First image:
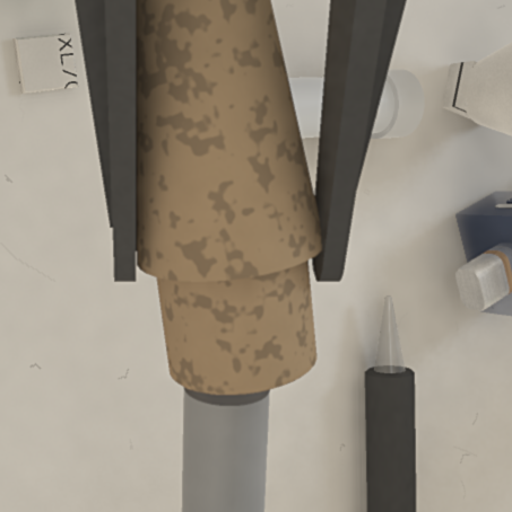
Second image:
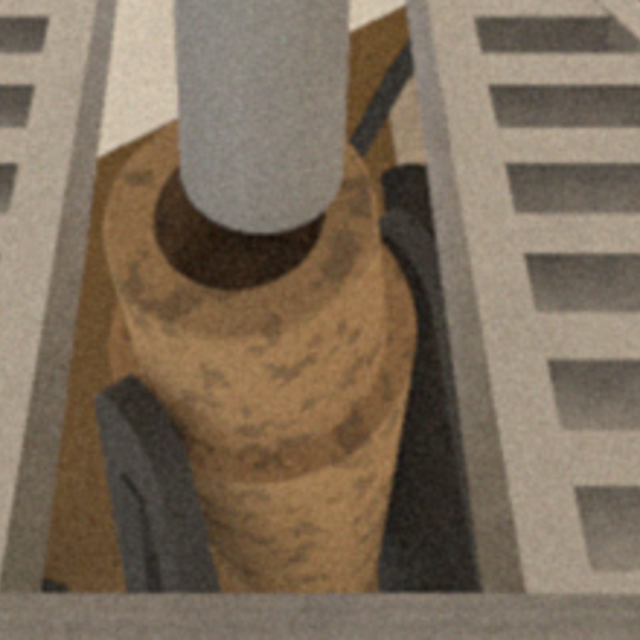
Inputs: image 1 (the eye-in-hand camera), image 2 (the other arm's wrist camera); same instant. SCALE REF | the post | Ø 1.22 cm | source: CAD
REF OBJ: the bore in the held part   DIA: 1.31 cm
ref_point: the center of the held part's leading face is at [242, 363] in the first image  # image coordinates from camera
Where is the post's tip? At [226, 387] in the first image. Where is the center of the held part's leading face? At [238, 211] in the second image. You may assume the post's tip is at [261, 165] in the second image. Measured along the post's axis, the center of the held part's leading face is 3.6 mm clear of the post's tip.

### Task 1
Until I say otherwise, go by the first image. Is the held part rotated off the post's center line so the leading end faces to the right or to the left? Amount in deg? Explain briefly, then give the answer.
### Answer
Leading end at [242, 363]
30 mm back along its center line: [218, 153]
If it were straight, that would be at [250, 152]
The difference has a component of 31.3 px to the left
At about 7.66 px/mm, that's 31.3 / 7.66 = 4.1 mm
Its rear end leans asin(4.1 / 30) = 8° that way, so its leading end points to the right
So: 8 degrees right
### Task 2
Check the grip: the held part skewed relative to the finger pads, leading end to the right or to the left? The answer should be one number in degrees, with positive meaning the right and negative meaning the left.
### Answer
8
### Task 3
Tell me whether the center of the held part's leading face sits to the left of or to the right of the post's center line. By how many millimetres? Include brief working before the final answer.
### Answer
Leading end at [242, 363], post at [226, 387]
Gap along the axis ≈ 3.6 mm
Pushed straight on, it lands at [241, 387]
Its miss has a component of 15.2 px to the right
Scale that way ≈ 7.12 px/mm
Offset = 15.2 / 7.12 = 2.1 mm
So: 2.1 mm right
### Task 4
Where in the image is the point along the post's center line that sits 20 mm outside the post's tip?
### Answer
[230, 251]
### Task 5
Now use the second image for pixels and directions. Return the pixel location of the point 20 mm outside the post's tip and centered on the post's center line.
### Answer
[261, 329]
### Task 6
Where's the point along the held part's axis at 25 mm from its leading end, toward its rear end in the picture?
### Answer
[271, 379]
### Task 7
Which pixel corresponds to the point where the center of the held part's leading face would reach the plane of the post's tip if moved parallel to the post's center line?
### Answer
[238, 179]
